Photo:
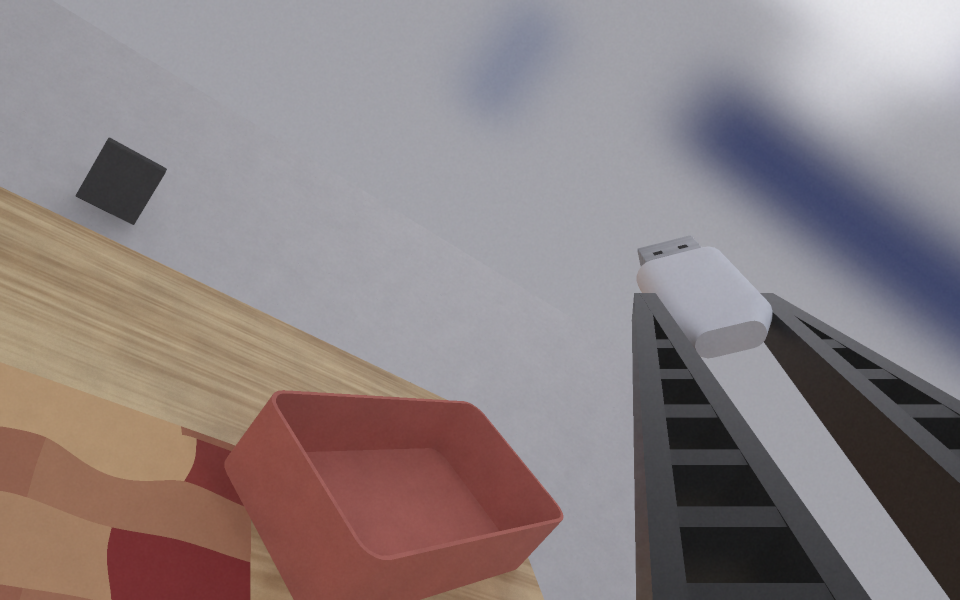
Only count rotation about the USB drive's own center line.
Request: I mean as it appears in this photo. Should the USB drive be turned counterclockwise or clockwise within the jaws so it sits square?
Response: Clockwise
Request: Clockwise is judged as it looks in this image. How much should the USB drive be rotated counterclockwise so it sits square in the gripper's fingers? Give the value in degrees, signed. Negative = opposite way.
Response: -15
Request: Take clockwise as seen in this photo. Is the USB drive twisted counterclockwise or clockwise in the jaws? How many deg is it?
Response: Counterclockwise, 15°
